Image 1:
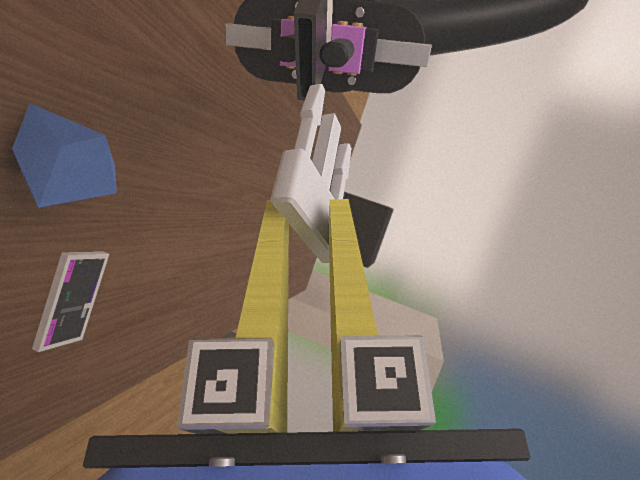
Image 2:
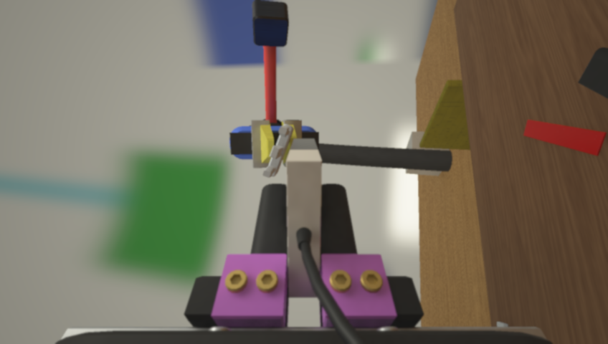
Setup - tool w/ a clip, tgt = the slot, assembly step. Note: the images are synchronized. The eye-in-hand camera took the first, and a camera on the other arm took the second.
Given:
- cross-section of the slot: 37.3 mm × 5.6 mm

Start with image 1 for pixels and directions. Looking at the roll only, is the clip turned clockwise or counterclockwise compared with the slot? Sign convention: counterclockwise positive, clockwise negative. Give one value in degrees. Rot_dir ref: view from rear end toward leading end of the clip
21

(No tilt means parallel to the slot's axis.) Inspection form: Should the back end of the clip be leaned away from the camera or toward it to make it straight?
The back end should be leaned 7° toward the camera.

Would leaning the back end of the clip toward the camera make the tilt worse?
No

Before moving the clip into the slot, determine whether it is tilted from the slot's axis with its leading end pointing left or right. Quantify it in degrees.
Left, 2°

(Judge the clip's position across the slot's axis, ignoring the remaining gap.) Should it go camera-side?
No.

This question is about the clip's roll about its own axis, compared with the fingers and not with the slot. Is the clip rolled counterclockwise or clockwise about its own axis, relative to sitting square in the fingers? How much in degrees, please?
Counterclockwise, 22°

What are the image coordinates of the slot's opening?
(305, 61)

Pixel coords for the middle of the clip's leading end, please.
(332, 120)

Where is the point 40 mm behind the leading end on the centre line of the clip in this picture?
(312, 215)

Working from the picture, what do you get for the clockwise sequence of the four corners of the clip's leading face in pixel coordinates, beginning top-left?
(309, 85), (321, 83), (351, 149), (340, 150)

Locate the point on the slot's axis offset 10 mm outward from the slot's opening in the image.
(301, 75)

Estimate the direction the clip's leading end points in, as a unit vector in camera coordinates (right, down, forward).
[0.17, -0.88, 0.44]

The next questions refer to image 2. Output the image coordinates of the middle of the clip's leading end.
(274, 152)

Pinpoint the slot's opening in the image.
(303, 183)

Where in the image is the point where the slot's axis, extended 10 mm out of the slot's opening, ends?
(303, 177)

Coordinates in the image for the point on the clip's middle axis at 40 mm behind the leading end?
(280, 150)

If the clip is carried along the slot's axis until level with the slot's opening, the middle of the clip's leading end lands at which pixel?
(263, 168)

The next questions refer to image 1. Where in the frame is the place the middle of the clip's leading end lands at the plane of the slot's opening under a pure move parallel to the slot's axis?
(348, 51)
